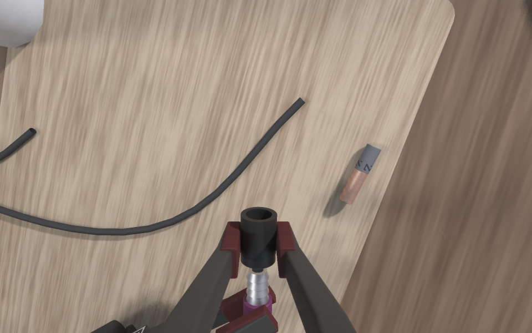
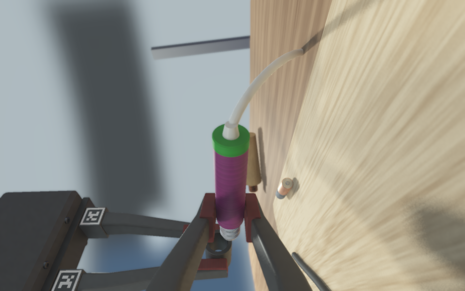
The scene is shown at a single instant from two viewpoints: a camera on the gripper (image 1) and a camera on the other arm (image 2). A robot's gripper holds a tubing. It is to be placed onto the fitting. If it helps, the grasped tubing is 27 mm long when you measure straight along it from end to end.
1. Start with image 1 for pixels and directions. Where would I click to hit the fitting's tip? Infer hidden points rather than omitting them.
(257, 269)
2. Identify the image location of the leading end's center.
(258, 259)
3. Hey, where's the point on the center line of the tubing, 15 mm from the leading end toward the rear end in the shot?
(258, 234)
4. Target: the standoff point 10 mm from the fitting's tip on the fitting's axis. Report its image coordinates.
(257, 254)
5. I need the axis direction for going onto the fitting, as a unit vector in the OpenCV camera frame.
[-0.01, 0.97, 0.26]
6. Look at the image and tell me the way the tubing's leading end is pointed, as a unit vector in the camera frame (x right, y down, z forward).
[-0.02, 0.96, 0.28]
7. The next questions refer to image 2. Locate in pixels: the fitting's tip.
(230, 233)
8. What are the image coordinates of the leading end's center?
(218, 241)
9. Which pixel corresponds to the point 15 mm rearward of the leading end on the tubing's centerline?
(218, 251)
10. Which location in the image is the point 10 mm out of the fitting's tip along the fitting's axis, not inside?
(229, 240)
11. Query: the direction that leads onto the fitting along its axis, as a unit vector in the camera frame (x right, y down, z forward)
[0.01, -0.73, -0.69]
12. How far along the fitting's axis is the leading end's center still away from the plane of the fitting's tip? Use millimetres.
11.7 mm
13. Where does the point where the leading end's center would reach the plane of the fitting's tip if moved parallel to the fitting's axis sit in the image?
(217, 233)
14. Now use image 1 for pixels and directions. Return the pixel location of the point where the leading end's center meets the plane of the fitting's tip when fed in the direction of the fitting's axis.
(257, 277)
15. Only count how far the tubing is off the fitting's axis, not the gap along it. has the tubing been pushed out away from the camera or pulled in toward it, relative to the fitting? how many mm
pulled in toward the camera, 8.3 mm
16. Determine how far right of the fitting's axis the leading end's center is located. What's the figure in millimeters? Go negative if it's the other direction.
0.1
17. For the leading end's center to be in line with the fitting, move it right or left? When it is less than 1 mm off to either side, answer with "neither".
neither
